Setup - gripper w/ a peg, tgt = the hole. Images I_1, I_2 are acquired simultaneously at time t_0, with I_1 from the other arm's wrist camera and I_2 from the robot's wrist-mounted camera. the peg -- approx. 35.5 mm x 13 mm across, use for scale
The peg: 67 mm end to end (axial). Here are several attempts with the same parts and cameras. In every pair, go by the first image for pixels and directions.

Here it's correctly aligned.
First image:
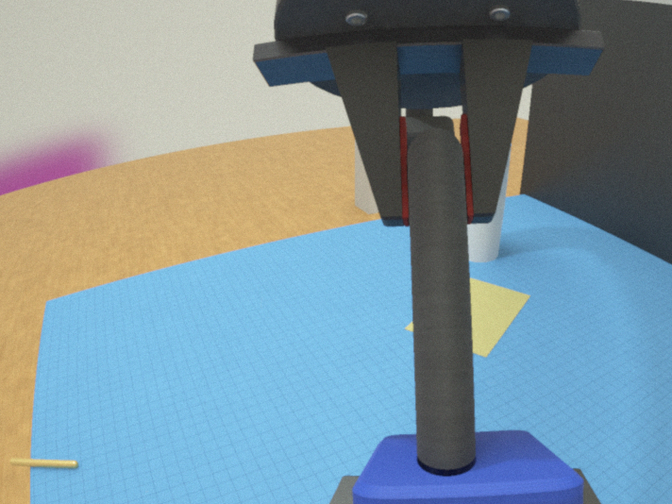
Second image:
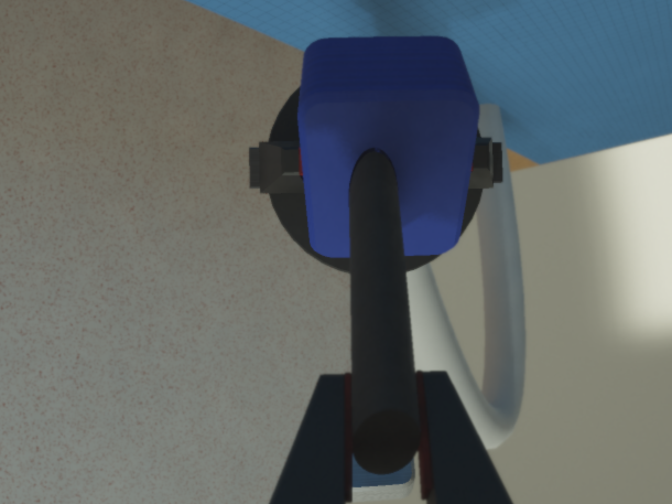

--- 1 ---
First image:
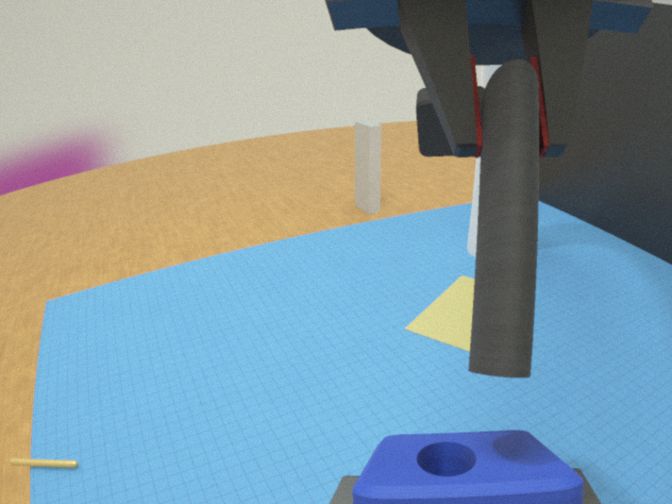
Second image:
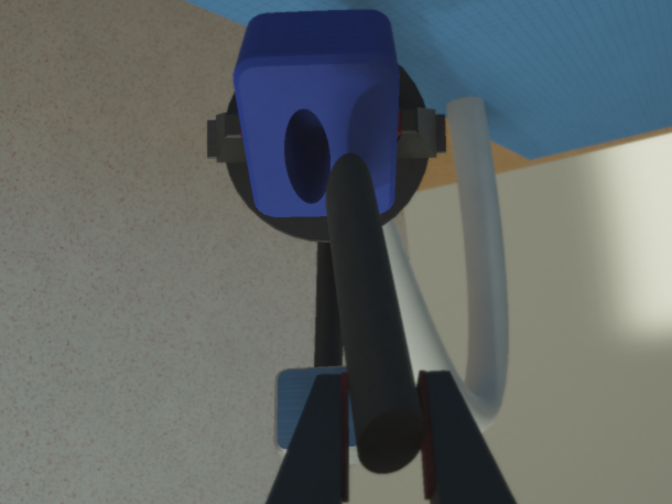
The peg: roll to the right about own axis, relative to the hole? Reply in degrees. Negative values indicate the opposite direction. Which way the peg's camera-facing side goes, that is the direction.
0.0

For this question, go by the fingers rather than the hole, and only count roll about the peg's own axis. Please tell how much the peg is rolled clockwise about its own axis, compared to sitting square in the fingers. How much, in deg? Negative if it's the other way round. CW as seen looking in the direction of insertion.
0.0

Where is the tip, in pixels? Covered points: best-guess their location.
(497, 373)

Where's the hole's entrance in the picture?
(446, 456)

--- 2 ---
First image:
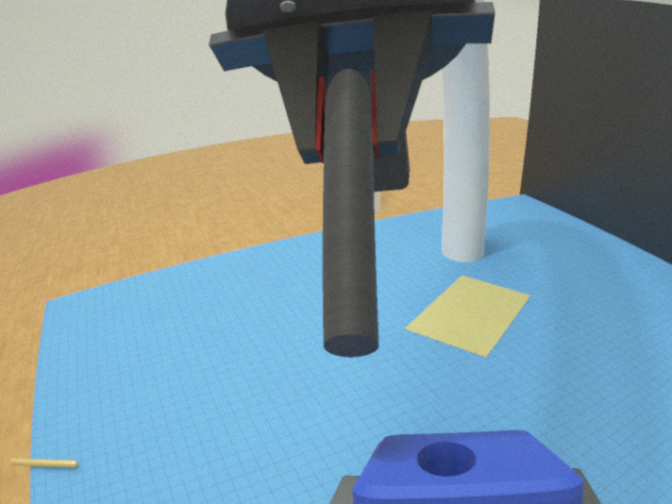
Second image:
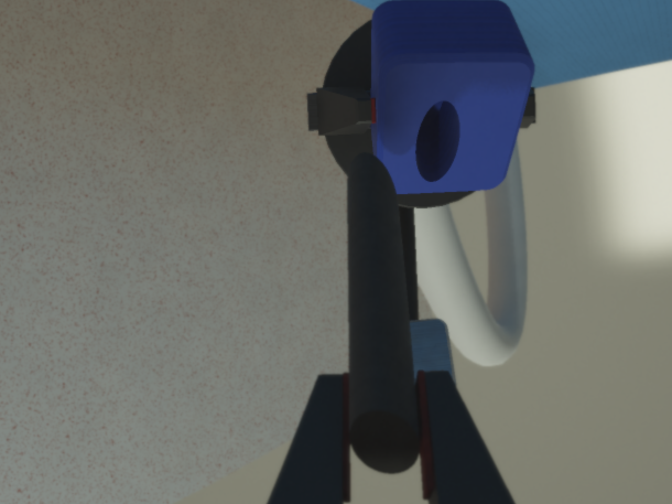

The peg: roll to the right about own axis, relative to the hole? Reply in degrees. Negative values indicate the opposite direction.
8.4

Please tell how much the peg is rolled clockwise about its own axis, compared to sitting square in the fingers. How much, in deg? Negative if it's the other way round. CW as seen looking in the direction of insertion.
-8.4

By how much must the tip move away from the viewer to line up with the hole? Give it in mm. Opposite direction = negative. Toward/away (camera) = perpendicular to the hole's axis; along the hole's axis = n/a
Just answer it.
-7

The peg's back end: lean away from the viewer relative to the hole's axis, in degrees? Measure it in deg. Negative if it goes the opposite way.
8.1

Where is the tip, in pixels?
(351, 347)

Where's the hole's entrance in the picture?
(446, 456)

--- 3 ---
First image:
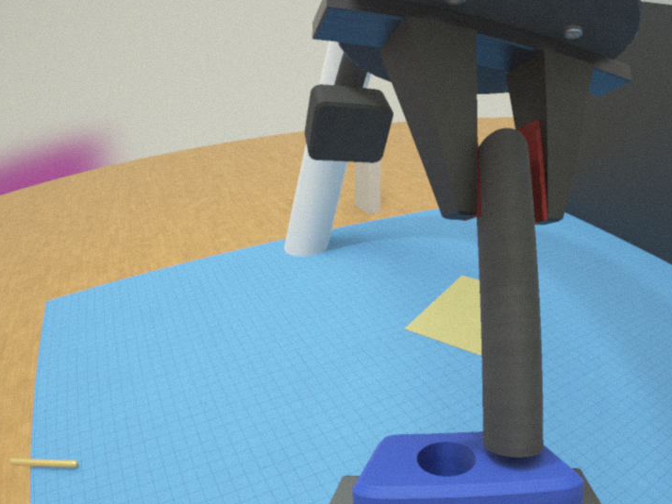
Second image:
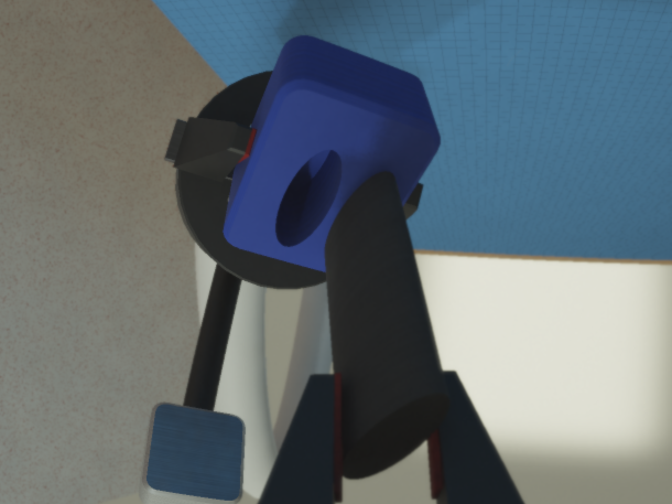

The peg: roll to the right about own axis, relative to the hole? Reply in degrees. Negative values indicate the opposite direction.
-2.5

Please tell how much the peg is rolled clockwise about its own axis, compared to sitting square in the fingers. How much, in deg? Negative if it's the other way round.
27.1

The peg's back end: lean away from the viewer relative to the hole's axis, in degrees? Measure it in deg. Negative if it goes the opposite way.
2.9

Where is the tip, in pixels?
(511, 444)

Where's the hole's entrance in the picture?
(446, 456)
